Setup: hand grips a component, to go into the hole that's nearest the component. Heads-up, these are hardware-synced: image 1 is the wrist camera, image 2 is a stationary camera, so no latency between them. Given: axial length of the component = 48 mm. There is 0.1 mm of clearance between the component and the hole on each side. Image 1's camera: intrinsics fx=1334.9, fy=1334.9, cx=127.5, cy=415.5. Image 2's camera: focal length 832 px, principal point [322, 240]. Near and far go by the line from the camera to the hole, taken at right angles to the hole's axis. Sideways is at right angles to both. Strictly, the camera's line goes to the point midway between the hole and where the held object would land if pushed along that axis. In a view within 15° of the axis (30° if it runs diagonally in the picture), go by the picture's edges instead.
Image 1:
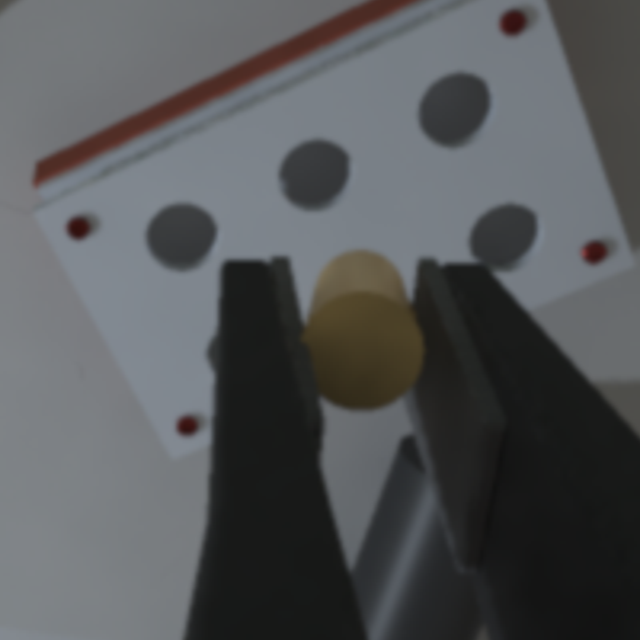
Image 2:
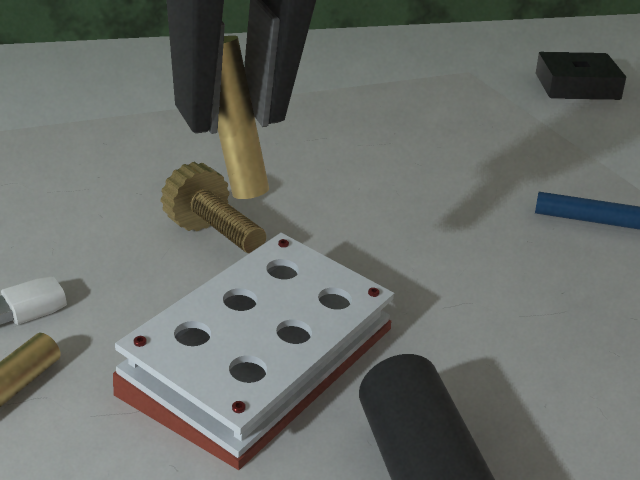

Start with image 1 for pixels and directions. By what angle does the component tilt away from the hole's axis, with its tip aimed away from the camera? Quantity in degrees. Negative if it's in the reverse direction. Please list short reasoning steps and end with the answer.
Tip at [359, 294]
30 mm back along its center line: [360, 326]
If it were straight, that would be at [398, 405]
The difference has a component of 79.0 px towards the camera
At about 7.96 px/mm, that's 79.0 / 7.96 = 9.9 mm
Its tail end leans asin(9.9 / 30) = 19° that way, so its tip points away from the camera
Answer: 19
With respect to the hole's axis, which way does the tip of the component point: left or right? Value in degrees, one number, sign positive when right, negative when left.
2
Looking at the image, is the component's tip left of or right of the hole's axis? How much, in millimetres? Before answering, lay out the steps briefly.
Tip at [359, 294], hole at [316, 175]
Gap along the axis ≈ 44.8 mm
Pushed straight in, it lands at [319, 180]
Its miss has a component of 1.7 px right
Scale that way ≈ 6.37 px/mm
Offset = 1.7 / 6.37 = 0.3 mm
Answer: Right, 0.3 mm
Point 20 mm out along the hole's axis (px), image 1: [331, 221]
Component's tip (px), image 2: [250, 191]
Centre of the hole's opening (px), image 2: [240, 299]
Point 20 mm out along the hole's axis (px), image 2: [243, 253]
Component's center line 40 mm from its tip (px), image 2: [223, 66]
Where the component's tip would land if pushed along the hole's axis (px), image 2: [242, 300]
